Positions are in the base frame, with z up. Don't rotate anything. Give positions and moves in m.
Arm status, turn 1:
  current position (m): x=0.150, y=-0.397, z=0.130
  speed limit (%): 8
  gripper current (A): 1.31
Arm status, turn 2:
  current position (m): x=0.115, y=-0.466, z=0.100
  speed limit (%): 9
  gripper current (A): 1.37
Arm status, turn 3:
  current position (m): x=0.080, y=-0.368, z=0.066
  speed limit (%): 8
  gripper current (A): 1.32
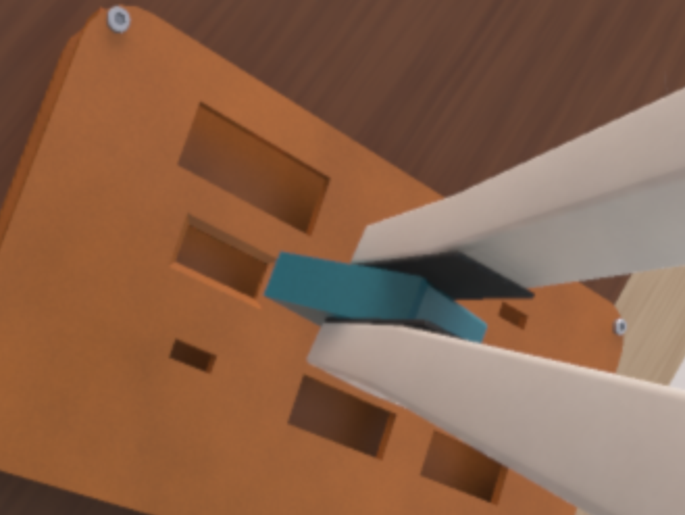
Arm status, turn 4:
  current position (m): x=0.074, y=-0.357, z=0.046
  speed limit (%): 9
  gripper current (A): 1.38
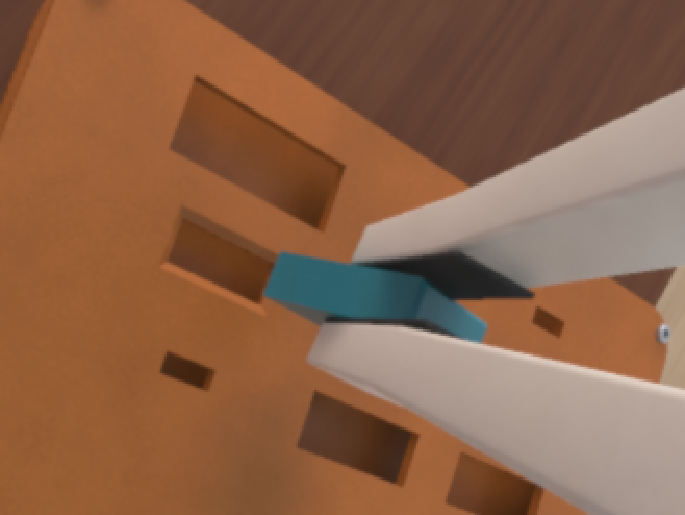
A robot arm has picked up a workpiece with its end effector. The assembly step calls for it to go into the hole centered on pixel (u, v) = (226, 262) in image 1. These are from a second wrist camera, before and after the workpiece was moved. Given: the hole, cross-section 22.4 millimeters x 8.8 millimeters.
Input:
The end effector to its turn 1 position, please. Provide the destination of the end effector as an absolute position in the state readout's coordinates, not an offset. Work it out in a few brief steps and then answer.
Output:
Now at x=0.074, y=-0.357, z=0.046
Move by x=0.076, y=-0.040, z=0.084
x: 0.074 + 0.076 = 0.150
y: -0.357 - 0.040 = -0.397
z: 0.046 + 0.084 = 0.130
So: x=0.150, y=-0.397, z=0.130
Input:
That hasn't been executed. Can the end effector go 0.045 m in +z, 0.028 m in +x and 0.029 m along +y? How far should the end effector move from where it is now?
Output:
x=0.028, y=0.029, z=0.045
